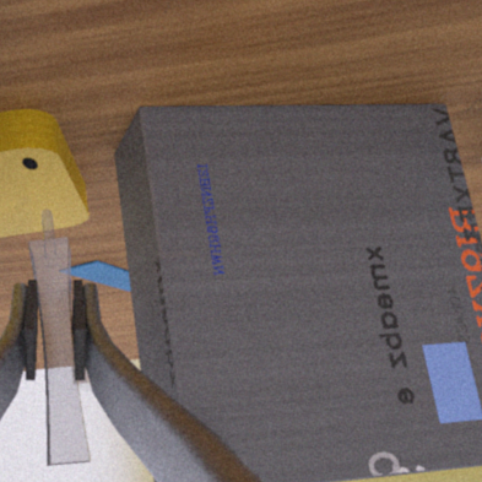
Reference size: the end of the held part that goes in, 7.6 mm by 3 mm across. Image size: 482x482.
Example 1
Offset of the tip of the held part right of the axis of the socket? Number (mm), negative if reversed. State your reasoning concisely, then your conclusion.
Tip at [46, 213], socket at [30, 163]
Gap along the axis ≈ 14.5 mm
Pushed straight in, it lands at [42, 161]
Its miss has a component of 12.1 px right
Scale that way ≈ 3.78 px/mm
Offset = 12.1 / 3.78 = 3.2 mm
Answer: 3.2
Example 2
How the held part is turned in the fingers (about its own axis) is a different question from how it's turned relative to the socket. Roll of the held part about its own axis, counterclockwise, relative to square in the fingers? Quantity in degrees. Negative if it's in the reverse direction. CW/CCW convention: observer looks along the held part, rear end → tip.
5
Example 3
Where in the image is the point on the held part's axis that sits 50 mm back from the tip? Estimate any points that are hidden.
[64, 409]
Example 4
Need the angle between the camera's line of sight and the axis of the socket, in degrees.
66°
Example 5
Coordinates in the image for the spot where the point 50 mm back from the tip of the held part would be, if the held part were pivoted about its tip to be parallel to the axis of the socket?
[64, 409]
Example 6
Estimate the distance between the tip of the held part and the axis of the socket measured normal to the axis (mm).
3.3 mm
